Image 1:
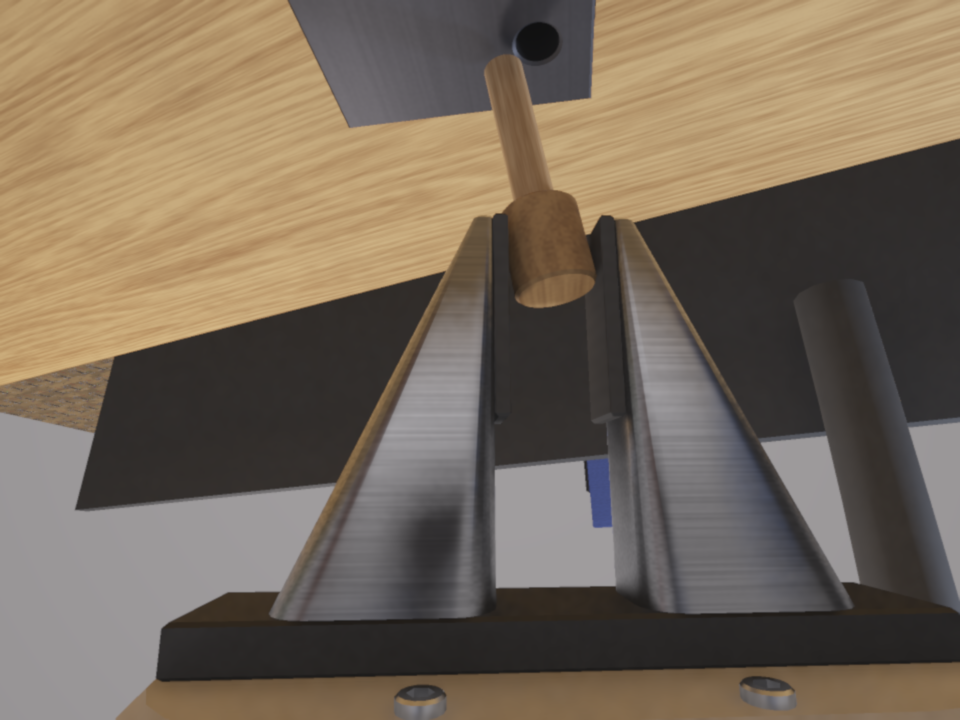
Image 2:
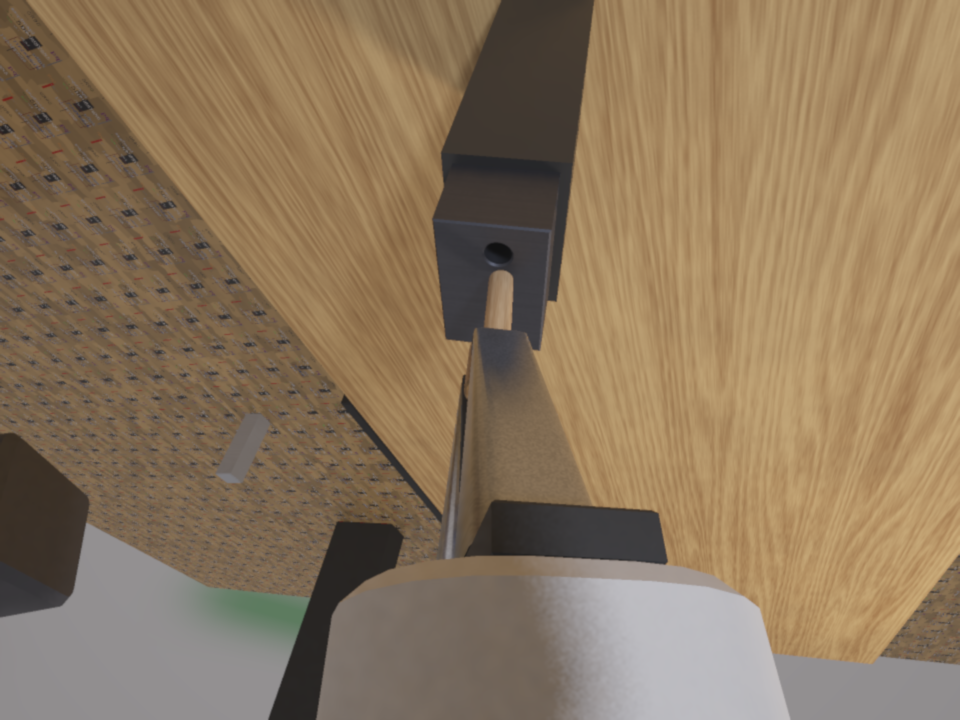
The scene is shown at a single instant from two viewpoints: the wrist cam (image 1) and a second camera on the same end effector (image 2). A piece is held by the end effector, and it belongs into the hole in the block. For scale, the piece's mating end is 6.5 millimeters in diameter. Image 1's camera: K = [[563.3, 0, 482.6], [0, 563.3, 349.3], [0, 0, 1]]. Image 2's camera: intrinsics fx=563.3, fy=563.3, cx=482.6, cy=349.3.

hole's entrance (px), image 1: (537, 44)
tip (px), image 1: (502, 66)
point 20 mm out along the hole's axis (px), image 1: (544, 137)
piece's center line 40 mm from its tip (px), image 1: (553, 278)
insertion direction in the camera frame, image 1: [-0.02, -0.92, 0.39]
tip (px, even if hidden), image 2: (501, 278)
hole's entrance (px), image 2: (497, 254)
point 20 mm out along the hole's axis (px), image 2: (484, 310)
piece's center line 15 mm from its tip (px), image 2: (498, 313)
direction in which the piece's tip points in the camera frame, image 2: [0.07, -0.67, 0.74]
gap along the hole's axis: 2.4 mm
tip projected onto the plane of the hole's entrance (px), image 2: (502, 272)
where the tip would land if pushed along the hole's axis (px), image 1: (501, 56)
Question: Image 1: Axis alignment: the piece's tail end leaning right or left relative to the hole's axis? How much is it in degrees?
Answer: right, 9°
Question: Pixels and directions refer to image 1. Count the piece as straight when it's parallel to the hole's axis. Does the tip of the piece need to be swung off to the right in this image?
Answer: Yes.
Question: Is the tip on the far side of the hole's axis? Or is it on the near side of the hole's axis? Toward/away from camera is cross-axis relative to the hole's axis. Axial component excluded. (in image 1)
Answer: far side
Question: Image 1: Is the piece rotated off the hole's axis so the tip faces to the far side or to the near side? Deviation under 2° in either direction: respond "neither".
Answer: near side
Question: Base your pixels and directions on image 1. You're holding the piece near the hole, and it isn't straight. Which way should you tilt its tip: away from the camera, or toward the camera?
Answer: away
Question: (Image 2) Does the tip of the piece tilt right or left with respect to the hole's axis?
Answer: left
